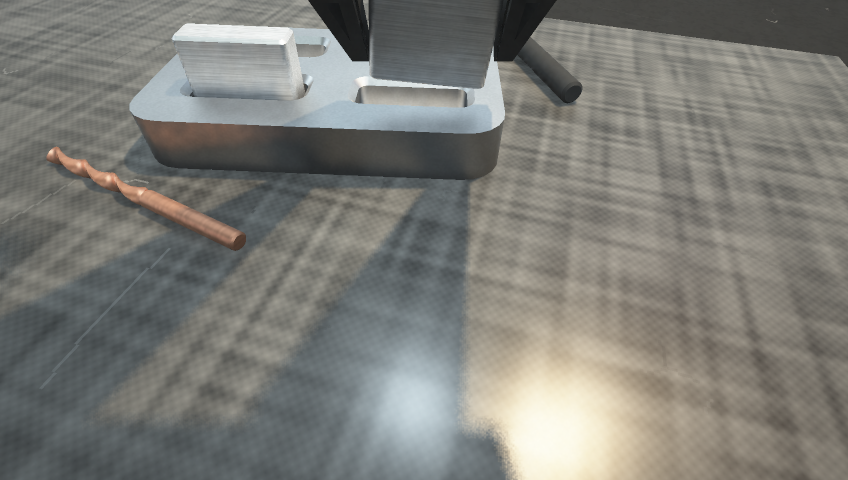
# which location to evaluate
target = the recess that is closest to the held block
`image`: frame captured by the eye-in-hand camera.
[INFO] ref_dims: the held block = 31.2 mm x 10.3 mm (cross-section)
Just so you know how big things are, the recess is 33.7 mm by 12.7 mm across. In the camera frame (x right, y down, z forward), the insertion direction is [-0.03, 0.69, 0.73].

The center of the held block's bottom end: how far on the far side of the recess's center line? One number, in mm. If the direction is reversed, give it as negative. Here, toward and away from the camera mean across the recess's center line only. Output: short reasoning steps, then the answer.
Bottom at (427, 74), recess at (411, 91)
Gap along the axis ≈ 8.6 mm
Pushed straight in, it lands at (426, 103)
Its miss has a component of 11.6 px towards the camera
Scale that way ≈ 1.71 px/mm
Offset = 11.6 / 1.71 = 6.8 mm
Answer: -6.8
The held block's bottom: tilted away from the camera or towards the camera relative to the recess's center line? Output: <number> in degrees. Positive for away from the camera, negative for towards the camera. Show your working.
Bottom at (427, 74)
10 mm back along its center line: (431, 40)
If it were straight, that would be at (428, 38)
The difference has a component of 2.1 px towards the camera
At about 1.6 px/mm, that's 2.1 / 1.6 = 1.3 mm
Its back end leans asin(1.3 / 10) = 7° that way, so its bottom points away from the camera
Answer: 7
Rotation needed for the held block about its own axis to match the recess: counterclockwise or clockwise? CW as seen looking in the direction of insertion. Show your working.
Across its bottom, its midline runs from (373, 69) to (479, 80)
Matched to the recess, that would run from (373, 68) to (479, 81)
So it's rolled about 2° counterclockwise
Answer: Clockwise
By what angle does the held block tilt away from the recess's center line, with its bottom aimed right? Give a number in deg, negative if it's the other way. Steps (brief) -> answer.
Bottom at (427, 74)
10 mm back along its center line: (431, 40)
If it were straight, that would be at (428, 38)
The difference has a component of 2.9 px right
At about 3.86 px/mm, that's 2.9 / 3.86 = 0.8 mm
Its back end leans asin(0.8 / 10) = 5° that way, so its bottom points left
Answer: -5
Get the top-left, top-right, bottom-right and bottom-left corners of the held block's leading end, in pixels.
(375, 60), (478, 71), (480, 89), (372, 78)
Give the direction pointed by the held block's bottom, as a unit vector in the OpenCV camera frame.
[-0.11, 0.58, 0.81]
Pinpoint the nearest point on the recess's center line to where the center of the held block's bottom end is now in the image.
(411, 63)
